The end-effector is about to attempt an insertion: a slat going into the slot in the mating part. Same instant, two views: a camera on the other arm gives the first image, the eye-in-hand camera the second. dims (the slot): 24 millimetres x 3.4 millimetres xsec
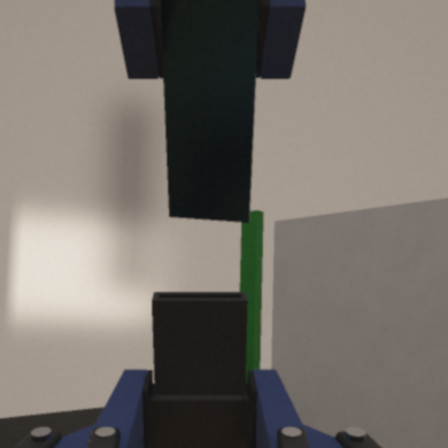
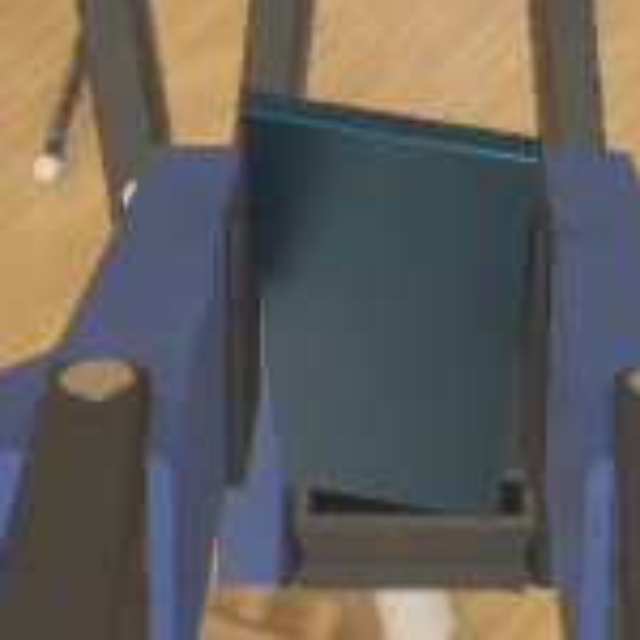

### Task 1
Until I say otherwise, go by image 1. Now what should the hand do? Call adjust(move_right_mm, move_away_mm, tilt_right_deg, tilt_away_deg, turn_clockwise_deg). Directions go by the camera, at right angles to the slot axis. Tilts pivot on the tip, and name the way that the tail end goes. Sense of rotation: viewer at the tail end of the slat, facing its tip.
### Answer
adjust(-2.7, -2.7, 0, 12, -10)

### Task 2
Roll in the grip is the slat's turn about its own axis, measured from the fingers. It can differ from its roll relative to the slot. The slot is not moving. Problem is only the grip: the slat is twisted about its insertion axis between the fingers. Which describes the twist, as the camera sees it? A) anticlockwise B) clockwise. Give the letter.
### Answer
B
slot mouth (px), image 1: (199, 295)
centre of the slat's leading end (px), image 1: (209, 218)
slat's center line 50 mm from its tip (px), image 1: (209, 24)
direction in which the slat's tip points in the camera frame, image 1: [0.00, 0.85, 0.53]
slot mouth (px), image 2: (415, 496)
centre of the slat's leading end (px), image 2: (390, 492)
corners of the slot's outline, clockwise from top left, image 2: (311, 480), (519, 482), (520, 512), (310, 511)
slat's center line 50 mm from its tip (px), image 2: (390, 275)
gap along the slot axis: 2.2 cm
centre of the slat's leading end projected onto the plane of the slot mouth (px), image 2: (391, 521)
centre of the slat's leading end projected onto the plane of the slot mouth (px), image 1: (209, 292)
